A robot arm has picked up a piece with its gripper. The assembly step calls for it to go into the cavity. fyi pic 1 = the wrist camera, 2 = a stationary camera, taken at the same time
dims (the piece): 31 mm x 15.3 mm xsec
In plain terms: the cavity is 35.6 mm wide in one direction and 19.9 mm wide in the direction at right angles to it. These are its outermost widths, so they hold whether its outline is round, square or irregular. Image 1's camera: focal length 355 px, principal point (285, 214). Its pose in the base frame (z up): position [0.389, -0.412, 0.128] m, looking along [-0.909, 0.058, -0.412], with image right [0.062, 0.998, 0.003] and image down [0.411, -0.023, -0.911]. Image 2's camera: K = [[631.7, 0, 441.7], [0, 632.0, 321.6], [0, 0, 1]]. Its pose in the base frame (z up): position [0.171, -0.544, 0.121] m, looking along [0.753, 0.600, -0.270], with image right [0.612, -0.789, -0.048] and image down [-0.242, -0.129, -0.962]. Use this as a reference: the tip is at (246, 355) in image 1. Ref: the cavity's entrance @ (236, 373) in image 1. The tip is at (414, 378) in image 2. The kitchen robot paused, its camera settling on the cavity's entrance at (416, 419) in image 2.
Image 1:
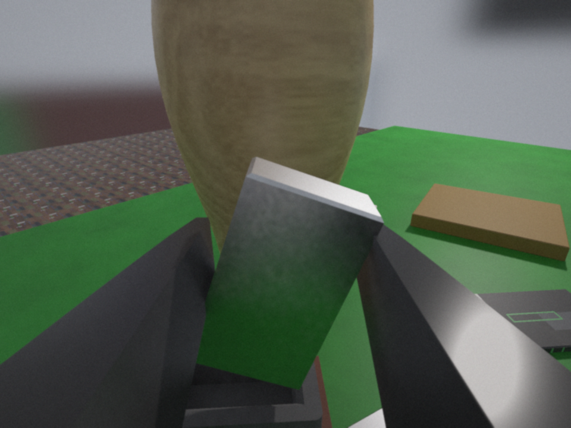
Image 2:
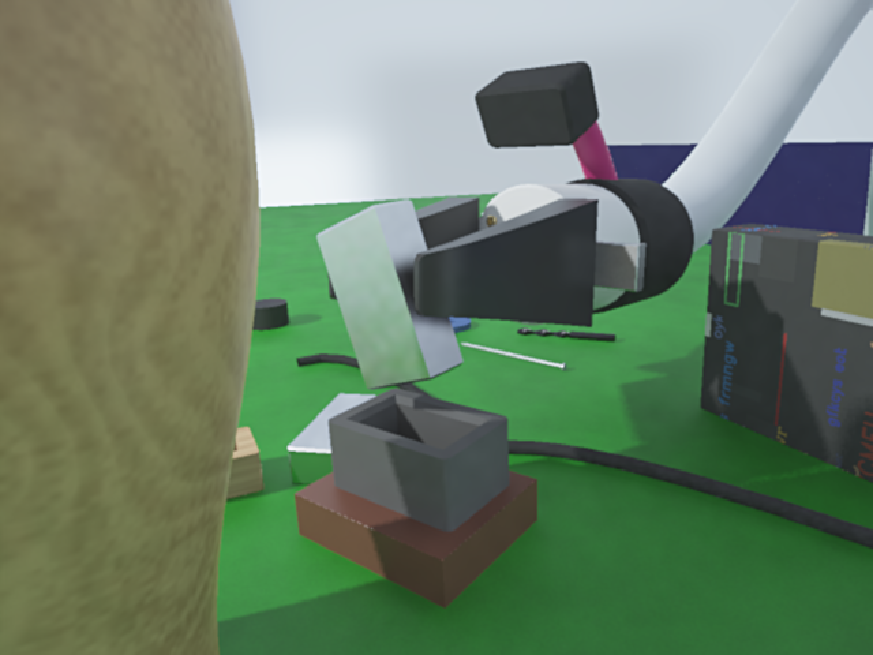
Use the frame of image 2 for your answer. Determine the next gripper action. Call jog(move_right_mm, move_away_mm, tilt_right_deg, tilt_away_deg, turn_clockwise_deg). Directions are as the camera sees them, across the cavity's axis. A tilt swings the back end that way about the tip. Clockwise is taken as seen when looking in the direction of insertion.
jog(-0.2, -5.8, 14, -13, -4)
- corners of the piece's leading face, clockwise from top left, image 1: (201, 325), (294, 351), (295, 388), (189, 361)
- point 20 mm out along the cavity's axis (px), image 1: (232, 322)
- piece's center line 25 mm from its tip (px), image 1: (274, 285)
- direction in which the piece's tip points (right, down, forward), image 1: [-0.33, 0.87, 0.37]
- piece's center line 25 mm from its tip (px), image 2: (390, 304)
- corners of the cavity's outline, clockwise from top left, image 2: (354, 418), (395, 397), (480, 420), (441, 445)
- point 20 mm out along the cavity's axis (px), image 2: (412, 359)
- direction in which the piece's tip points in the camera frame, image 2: [0.31, 0.95, 0.06]
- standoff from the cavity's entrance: 11.6 mm
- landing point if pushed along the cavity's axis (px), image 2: (416, 411)
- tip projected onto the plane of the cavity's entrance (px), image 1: (247, 385)
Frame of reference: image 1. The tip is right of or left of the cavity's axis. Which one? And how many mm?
right, 3.2 mm
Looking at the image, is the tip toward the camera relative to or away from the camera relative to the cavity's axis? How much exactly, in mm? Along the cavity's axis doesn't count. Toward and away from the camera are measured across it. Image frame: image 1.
toward, 4.9 mm
